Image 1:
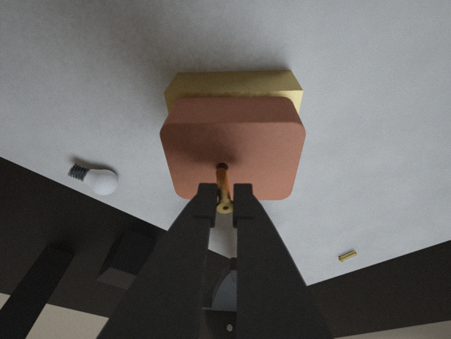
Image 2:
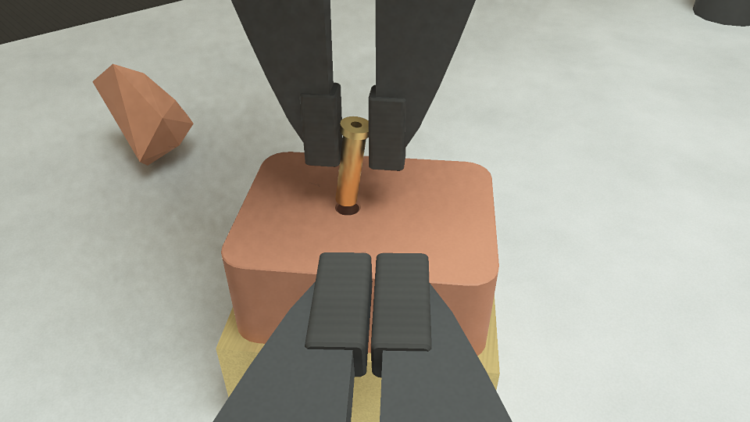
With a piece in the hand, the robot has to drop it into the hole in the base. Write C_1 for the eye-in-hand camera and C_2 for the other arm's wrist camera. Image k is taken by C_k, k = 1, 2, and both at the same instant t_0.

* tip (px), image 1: [221, 172]
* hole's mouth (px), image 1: [222, 167]
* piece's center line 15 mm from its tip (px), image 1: [223, 192]
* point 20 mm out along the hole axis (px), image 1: [219, 194]
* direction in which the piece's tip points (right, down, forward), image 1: [-0.10, -0.66, 0.74]
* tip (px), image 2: [346, 199]
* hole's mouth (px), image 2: [348, 207]
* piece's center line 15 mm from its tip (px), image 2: [352, 156]
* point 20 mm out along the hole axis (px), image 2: [345, 148]
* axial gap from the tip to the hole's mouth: 3.2 mm
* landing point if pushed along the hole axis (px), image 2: [346, 208]
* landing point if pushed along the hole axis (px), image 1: [221, 168]
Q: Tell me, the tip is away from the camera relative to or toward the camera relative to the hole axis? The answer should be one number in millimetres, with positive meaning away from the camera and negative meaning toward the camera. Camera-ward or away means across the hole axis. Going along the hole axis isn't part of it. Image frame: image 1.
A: +0.5
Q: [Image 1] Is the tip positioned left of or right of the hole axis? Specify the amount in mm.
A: 0.3 mm left
